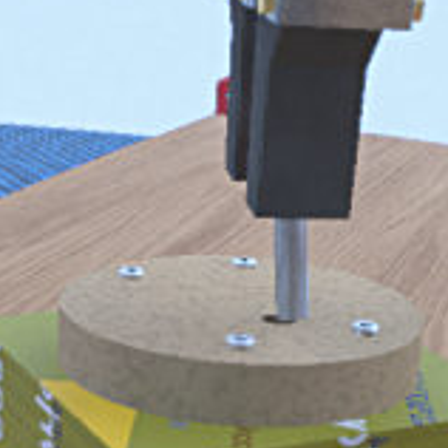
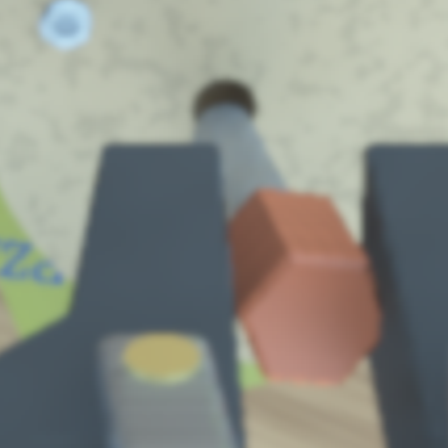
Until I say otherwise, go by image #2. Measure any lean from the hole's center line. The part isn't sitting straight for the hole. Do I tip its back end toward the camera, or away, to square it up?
Away
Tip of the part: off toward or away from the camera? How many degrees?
Away, 4°
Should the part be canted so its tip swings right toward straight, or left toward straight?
Right
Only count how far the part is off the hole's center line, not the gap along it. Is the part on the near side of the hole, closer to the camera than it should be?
No
